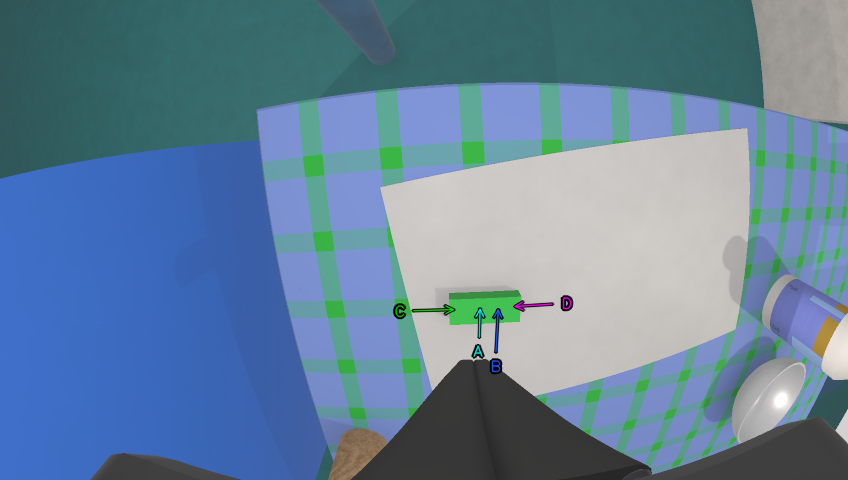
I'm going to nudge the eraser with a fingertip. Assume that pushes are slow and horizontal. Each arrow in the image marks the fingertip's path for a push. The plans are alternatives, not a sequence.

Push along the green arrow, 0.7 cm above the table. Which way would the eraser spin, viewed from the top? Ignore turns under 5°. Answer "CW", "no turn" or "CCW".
no turn

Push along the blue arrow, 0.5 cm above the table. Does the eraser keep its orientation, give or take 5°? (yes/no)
no
